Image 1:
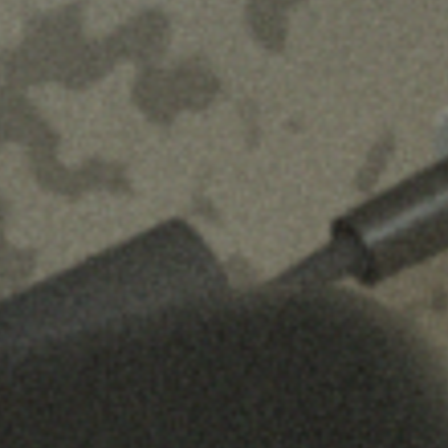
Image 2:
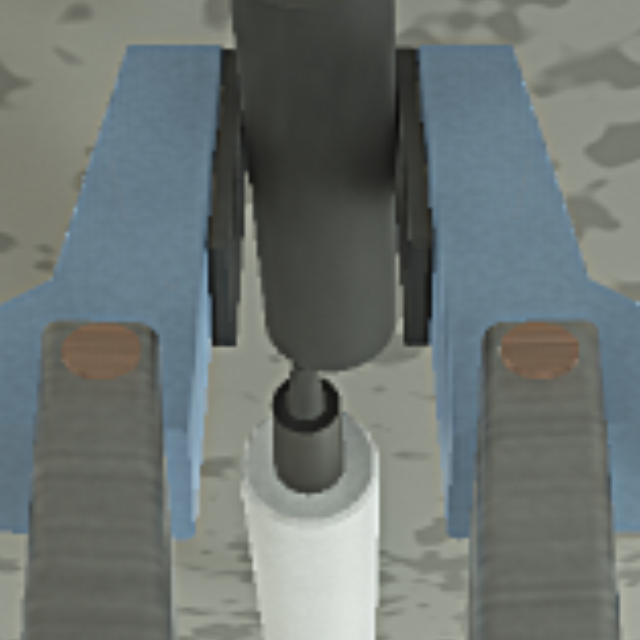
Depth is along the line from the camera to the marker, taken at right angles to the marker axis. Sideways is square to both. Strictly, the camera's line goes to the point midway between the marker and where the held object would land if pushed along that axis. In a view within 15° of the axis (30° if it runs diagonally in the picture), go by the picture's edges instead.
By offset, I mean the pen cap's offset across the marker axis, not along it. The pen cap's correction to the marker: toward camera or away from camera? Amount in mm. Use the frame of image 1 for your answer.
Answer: Toward camera, 0.7 mm.
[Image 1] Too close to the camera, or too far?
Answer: Too far.
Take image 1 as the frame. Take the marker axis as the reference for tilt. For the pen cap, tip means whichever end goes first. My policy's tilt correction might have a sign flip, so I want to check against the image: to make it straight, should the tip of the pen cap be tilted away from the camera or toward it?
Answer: The tip should be tilted away from the camera.
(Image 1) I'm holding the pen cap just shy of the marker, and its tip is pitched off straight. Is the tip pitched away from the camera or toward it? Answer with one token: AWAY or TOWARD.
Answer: TOWARD
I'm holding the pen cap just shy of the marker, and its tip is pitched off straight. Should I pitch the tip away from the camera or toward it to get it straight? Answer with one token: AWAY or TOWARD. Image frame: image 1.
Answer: AWAY
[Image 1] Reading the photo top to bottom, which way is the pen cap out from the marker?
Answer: Toward the top
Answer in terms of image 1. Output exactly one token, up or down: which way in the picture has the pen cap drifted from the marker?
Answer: up
